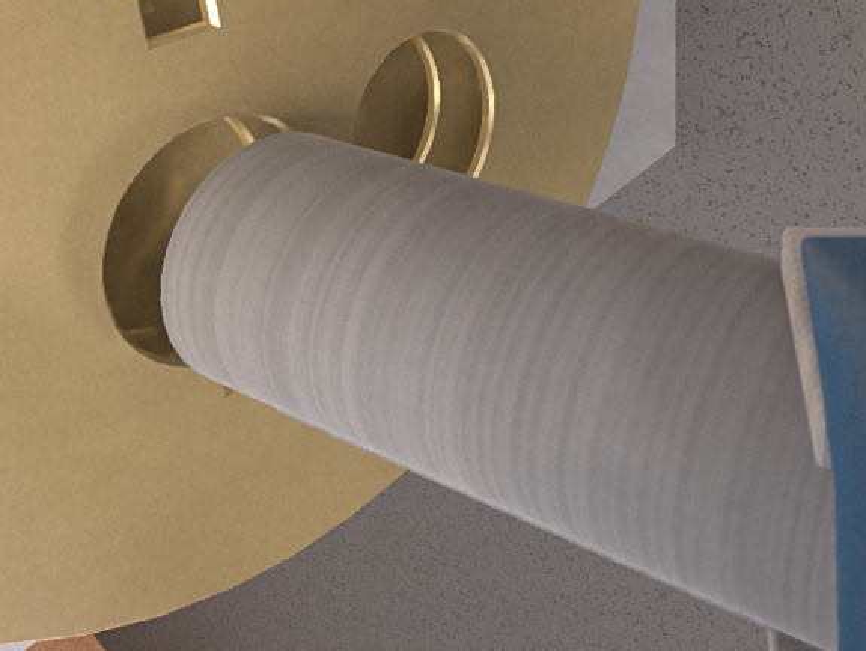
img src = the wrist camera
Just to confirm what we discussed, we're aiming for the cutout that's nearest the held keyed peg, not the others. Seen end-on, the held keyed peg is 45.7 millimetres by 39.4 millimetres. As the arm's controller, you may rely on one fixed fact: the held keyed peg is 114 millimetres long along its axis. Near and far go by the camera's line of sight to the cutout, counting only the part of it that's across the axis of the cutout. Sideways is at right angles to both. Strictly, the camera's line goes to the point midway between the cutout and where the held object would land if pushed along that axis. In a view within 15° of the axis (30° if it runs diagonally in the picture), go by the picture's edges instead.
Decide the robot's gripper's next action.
It's lined up and straight, so slide it straight in.
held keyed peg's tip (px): [276, 257]
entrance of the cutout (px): [226, 239]
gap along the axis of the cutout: 11 mm
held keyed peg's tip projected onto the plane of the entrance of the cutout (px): [226, 239]
